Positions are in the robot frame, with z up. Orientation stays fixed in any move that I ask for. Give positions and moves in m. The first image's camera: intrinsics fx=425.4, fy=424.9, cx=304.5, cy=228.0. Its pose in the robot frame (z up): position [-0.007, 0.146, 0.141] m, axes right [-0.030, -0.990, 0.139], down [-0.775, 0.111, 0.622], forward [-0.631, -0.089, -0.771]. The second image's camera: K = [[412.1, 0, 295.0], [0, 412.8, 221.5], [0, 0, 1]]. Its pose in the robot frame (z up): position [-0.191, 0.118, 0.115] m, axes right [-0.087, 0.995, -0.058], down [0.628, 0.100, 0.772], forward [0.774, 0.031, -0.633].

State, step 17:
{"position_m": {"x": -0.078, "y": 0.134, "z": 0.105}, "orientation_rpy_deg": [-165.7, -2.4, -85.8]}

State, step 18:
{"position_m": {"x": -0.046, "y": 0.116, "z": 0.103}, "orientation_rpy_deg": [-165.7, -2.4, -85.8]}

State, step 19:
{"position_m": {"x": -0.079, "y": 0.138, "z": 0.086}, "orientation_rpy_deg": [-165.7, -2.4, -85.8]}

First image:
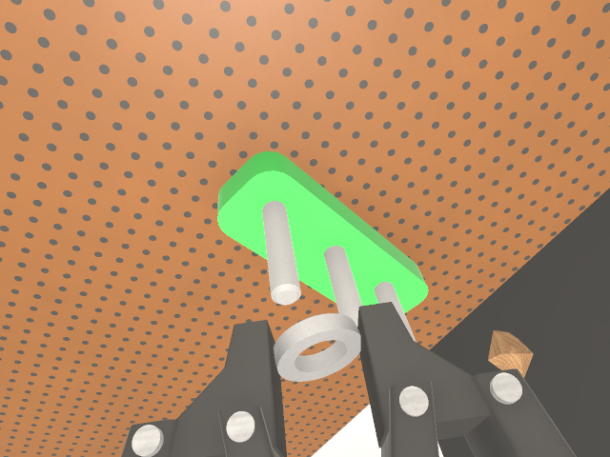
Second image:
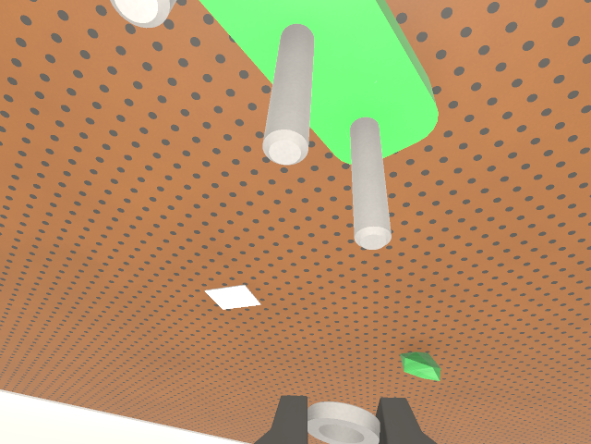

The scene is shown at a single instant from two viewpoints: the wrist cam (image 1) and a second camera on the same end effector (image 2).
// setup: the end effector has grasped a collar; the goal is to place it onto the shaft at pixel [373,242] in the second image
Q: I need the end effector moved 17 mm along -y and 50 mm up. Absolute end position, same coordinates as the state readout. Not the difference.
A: {"x": -0.079, "y": 0.121, "z": 0.136}

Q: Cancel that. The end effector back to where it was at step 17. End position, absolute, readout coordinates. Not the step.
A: {"x": -0.078, "y": 0.134, "z": 0.105}

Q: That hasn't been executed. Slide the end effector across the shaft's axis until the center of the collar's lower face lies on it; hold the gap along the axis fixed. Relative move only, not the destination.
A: {"x": -0.026, "y": 0.004, "z": 0.000}

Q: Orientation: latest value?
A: [-165.7, -2.4, -85.8]
